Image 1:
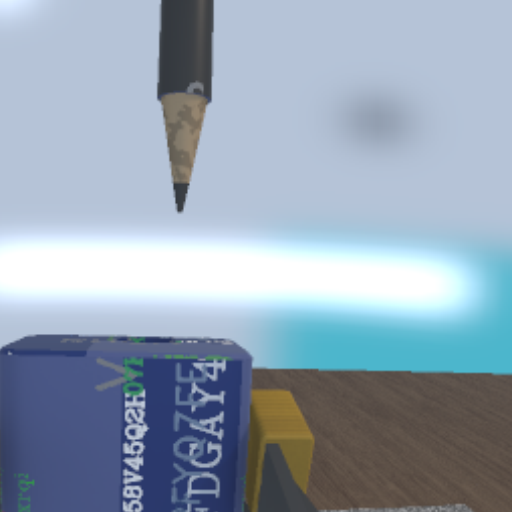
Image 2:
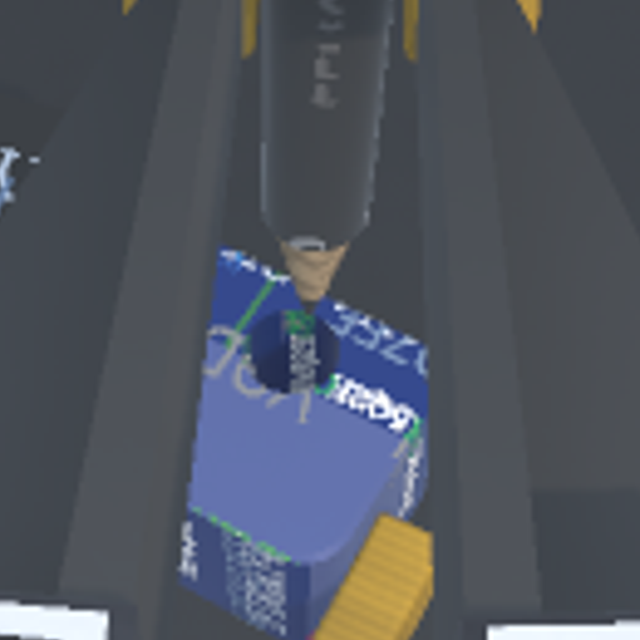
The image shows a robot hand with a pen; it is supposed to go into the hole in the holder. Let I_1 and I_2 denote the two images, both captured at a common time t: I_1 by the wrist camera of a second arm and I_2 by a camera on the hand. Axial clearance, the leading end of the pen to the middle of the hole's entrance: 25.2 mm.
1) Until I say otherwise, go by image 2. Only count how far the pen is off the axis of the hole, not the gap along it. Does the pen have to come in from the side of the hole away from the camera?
No

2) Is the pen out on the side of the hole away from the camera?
No

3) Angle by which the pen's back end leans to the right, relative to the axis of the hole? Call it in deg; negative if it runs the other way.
1

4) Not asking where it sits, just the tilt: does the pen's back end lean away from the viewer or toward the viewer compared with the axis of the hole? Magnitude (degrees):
Toward, 1 degree
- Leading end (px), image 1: (179, 212)
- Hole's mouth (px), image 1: (146, 339)
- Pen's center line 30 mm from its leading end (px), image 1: (185, 64)
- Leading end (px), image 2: (309, 312)
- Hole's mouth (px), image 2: (291, 351)
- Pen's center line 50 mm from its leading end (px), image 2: (326, 34)
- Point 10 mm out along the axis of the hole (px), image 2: (290, 313)
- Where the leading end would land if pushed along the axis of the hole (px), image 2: (308, 409)
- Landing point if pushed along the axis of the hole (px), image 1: (177, 343)

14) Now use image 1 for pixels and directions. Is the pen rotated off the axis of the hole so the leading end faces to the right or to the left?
Left
